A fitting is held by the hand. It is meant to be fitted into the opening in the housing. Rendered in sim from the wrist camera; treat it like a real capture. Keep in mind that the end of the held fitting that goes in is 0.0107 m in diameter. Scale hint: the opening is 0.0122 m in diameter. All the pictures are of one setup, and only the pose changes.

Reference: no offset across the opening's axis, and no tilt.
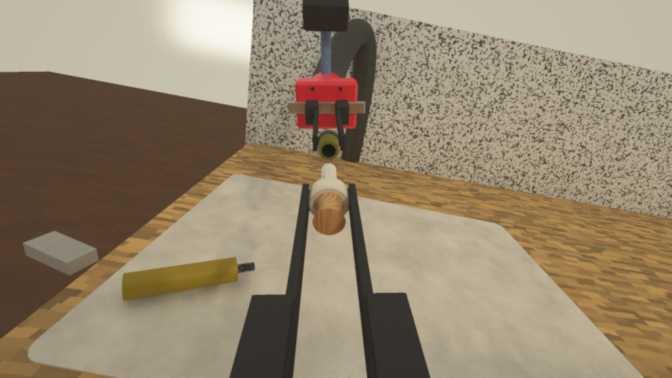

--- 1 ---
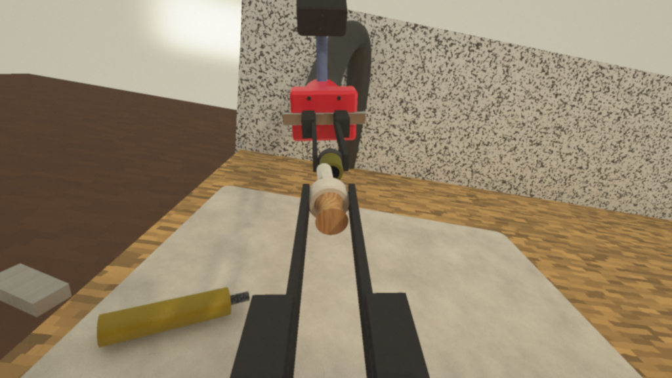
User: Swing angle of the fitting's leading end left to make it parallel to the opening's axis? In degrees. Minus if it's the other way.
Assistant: -3

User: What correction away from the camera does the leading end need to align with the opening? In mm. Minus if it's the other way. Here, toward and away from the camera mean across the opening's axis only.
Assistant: 4.2

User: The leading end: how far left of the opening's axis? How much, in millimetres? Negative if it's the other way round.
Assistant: 5.5

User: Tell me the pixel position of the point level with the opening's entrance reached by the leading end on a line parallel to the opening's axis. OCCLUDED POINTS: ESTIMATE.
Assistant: (323, 168)

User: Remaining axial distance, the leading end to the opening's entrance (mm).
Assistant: 1.9 mm

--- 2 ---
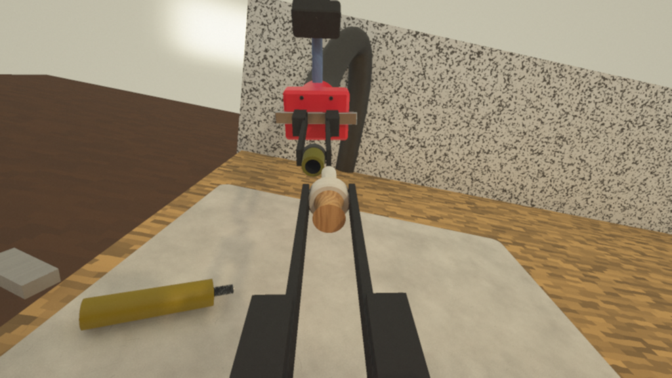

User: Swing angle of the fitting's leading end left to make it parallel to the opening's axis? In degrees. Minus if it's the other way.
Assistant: 0

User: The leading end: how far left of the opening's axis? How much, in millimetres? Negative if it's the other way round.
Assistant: -12.2

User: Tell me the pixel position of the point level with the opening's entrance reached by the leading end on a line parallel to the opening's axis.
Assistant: (328, 167)

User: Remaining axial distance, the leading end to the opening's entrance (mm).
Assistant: 9.0 mm

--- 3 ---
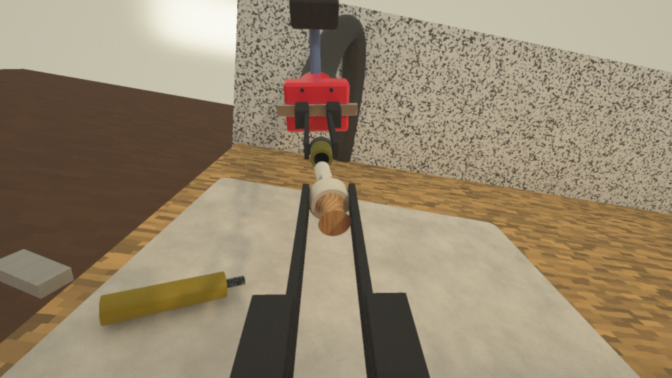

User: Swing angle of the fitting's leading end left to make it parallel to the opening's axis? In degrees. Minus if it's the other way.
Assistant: -5

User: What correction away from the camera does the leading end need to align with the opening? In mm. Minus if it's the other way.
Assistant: 1.5

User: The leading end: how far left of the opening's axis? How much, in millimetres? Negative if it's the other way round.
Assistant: 0.1

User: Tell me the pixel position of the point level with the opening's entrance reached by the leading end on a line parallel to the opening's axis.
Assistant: (321, 157)

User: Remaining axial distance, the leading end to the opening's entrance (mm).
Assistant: 17.4 mm
